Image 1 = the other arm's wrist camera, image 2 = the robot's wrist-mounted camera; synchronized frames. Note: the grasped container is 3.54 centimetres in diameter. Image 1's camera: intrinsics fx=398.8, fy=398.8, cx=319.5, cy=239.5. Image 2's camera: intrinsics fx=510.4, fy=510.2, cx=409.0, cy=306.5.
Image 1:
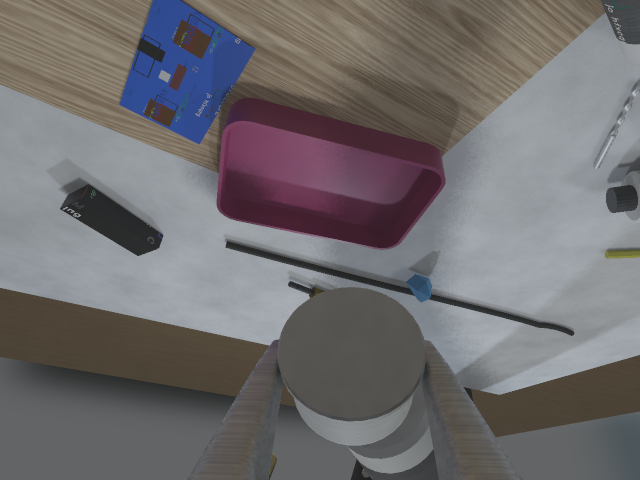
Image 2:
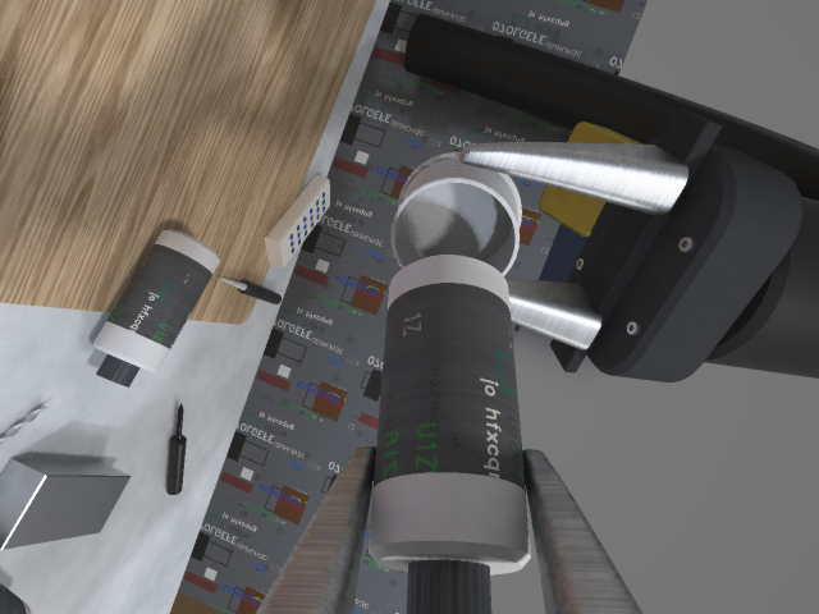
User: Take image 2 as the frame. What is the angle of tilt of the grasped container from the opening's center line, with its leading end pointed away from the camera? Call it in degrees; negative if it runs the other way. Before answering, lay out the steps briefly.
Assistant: Leading end at (448, 288)
50 mm back along its center line: (448, 452)
If it were straight, that would be at (429, 400)
The difference has a component of 61.6 px farther from the camera
At about 3.12 px/mm, that's 61.6 / 3.12 = 19.7 mm
Its rear end leans asin(19.7 / 50) = 23° that way, so its leading end points closer to the camera
So: -23
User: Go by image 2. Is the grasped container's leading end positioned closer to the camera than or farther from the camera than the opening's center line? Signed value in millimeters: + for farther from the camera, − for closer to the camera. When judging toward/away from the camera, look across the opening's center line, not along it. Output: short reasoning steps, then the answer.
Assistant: Image 2: leading end at (448, 288), opening at (453, 241)
Image 1: leading end at (381, 403), opening at (352, 381)
Let g be the gap along the axis, d the offset away from image 2's camera, and s the offset to the right in image 2
s ≈ 0.8 mm
In image 2 it looks 14.1 mm out along the axis: 0.41 g + 0.91 d - 0.01 s = 14.1
In image 1 it looks 9.7 mm across the axis (right is positive): 0.98 d - 0.19 s = 9.7
Solving: g = 12.1 mm, d = 10.1 mm
So: +10.1
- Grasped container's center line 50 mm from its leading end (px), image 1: (425, 475)
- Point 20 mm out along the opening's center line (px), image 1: (353, 406)
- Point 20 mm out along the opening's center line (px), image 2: (448, 271)
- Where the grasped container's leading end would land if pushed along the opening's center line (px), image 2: (451, 270)
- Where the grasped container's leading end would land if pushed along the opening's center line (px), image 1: (382, 388)
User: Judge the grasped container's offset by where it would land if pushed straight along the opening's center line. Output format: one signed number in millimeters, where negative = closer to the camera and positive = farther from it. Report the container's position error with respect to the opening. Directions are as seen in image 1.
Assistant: -1.9
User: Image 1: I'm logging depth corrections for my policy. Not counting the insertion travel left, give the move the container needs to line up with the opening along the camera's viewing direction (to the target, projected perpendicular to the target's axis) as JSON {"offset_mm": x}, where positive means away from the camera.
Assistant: {"offset_mm": 1.9}
